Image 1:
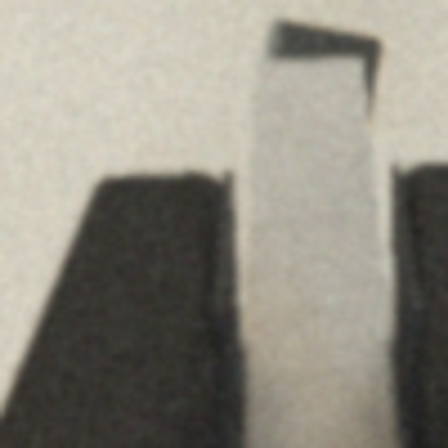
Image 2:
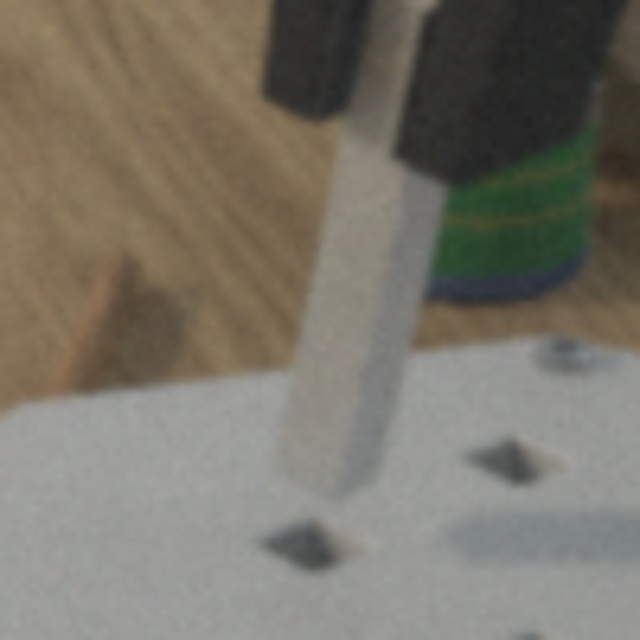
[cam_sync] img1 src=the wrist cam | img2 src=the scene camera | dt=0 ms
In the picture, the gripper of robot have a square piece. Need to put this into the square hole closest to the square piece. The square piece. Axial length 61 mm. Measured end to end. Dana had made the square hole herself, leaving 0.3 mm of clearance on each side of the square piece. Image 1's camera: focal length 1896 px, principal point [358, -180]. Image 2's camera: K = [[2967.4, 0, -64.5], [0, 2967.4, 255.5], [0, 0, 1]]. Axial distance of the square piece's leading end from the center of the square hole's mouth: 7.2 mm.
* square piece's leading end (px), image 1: [309, 109]
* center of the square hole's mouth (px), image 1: [320, 80]
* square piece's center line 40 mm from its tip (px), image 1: [320, 413]
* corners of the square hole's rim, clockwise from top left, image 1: [273, 19], [384, 39], [367, 140], [259, 119]
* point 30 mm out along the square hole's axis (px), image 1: [251, 284]
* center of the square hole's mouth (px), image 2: [314, 543]
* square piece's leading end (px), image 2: [324, 476]
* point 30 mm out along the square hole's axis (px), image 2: [324, 265]
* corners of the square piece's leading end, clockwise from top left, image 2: [269, 471], [316, 446], [380, 481], [333, 507]
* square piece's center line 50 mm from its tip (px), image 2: [428, 12]
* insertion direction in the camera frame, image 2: [0.02, 0.92, 0.38]
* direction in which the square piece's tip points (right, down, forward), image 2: [-0.13, 0.88, 0.46]
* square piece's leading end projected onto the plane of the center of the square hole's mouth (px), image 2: [322, 540]
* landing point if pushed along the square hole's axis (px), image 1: [323, 68]
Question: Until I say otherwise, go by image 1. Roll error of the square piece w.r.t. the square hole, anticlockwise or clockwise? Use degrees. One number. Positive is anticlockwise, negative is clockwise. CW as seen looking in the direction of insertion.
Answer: 10
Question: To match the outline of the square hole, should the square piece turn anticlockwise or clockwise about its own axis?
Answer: clockwise
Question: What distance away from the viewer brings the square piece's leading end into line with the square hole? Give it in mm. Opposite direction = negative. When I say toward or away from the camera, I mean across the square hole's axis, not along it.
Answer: 1
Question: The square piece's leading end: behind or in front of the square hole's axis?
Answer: in front
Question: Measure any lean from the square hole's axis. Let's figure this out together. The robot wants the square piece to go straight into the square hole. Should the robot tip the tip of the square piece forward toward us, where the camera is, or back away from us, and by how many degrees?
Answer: Forward toward us, 5 degrees.
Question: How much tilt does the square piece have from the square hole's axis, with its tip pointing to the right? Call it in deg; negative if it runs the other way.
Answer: -8
